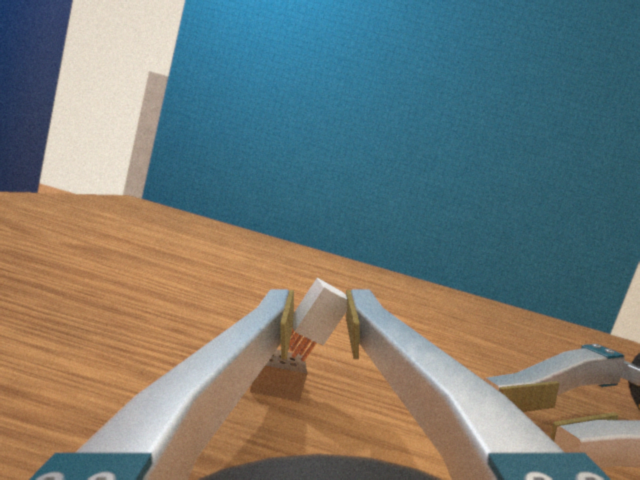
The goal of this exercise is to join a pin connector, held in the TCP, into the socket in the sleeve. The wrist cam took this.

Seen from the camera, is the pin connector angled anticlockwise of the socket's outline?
Yes
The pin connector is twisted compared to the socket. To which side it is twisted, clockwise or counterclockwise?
Counterclockwise
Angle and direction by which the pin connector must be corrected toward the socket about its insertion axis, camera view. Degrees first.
12° clockwise
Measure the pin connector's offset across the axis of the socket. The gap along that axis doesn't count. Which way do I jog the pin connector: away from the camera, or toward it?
toward
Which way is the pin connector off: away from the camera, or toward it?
away
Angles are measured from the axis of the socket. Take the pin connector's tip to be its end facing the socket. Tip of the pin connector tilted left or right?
Left
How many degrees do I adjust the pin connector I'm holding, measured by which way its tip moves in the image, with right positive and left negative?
17°
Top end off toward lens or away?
away
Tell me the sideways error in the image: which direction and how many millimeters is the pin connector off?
Right, 4 mm
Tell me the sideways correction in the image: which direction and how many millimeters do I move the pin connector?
Left, 4 mm
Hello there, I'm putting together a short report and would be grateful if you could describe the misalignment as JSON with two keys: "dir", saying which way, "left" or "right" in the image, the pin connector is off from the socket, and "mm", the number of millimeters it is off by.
{"dir": "right", "mm": 4}
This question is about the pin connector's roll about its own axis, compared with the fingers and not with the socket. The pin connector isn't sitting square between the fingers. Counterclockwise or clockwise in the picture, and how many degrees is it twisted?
Counterclockwise, 20°
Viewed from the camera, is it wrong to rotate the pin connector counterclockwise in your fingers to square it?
Yes
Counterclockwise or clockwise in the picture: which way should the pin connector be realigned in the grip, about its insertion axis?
clockwise
